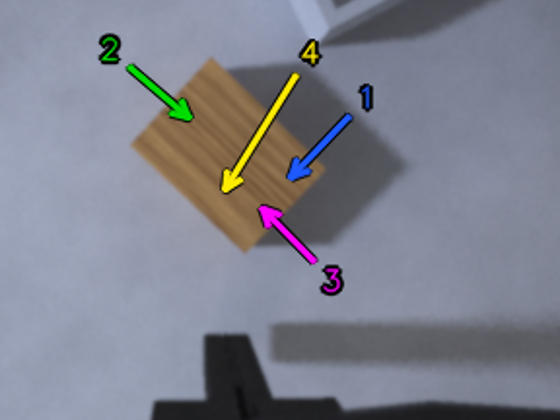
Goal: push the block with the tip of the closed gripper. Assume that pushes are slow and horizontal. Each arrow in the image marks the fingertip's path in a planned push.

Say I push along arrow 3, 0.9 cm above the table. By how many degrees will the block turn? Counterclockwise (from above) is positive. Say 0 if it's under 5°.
0
